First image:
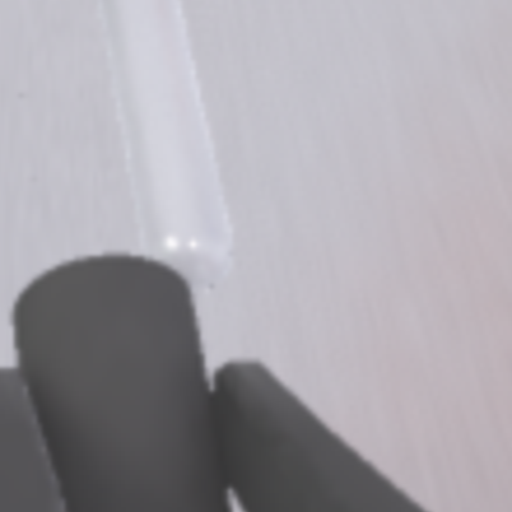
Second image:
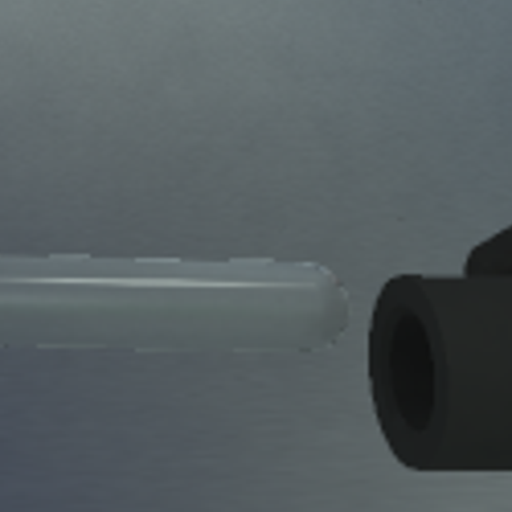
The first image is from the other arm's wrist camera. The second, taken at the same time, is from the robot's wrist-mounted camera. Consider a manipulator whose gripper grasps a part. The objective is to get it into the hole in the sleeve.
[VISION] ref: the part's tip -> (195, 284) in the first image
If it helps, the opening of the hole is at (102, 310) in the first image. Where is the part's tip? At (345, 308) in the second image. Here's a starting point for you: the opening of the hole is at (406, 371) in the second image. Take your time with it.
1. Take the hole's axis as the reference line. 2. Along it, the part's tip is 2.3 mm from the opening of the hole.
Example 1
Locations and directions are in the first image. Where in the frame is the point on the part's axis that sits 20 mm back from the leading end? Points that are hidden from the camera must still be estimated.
(163, 124)
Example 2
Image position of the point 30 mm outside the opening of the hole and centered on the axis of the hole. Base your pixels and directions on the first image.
(69, 78)
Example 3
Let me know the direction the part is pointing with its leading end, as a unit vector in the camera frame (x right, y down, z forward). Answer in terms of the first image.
[0.04, 0.79, -0.61]
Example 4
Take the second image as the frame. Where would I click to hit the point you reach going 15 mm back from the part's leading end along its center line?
(183, 304)
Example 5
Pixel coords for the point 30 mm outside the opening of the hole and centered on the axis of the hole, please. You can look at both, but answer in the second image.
(61, 365)
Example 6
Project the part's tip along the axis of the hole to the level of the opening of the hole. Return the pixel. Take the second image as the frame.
(370, 308)
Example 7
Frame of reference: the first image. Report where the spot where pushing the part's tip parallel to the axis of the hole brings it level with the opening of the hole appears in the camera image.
(199, 304)
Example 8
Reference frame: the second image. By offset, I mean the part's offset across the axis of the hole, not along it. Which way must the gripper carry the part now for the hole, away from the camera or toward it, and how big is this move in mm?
Toward the camera, 7.0 mm.
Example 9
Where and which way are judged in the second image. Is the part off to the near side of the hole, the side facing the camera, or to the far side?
far
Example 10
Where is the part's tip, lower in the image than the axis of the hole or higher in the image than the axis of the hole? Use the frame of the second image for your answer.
higher
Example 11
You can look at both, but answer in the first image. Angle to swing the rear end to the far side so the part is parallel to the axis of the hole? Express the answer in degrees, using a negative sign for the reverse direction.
+1
